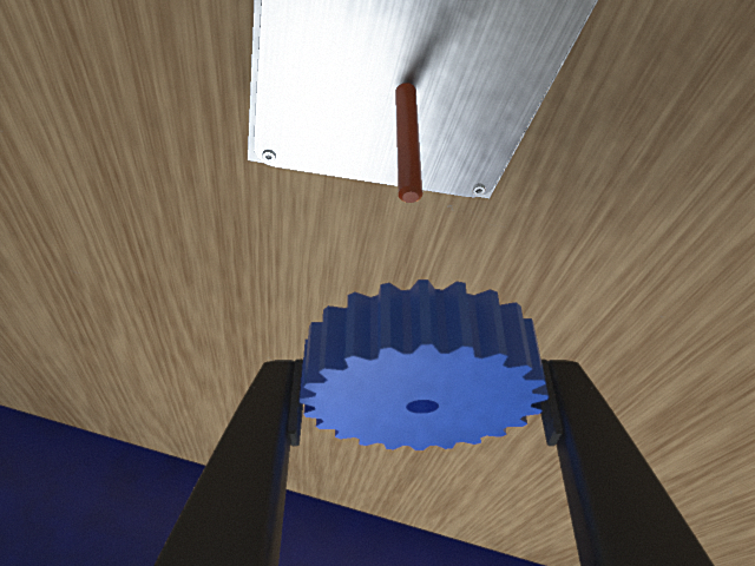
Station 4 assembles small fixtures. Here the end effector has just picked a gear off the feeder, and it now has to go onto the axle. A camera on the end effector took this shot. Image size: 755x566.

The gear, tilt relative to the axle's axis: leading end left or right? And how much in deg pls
0 degrees
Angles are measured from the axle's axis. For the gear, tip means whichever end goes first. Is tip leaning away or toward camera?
away
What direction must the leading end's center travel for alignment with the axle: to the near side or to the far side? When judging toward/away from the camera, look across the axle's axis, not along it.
near side
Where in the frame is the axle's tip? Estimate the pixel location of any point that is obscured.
[410, 197]
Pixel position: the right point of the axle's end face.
[418, 197]
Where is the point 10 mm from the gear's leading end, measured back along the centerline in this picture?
[421, 389]
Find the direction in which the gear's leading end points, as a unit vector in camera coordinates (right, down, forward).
[0.00, -0.80, 0.60]
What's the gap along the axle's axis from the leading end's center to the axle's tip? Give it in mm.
44.1 mm
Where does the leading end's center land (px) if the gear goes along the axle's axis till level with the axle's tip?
[412, 199]
